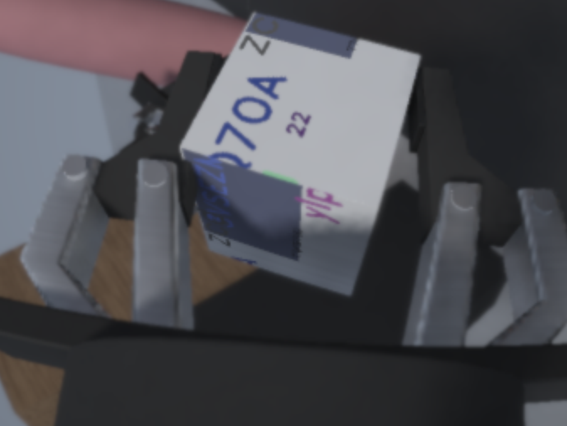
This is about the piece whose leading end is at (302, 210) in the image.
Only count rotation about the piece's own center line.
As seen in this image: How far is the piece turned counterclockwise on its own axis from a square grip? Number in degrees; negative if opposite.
-14
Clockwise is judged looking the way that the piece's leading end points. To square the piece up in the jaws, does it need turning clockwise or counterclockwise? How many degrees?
14° counterclockwise
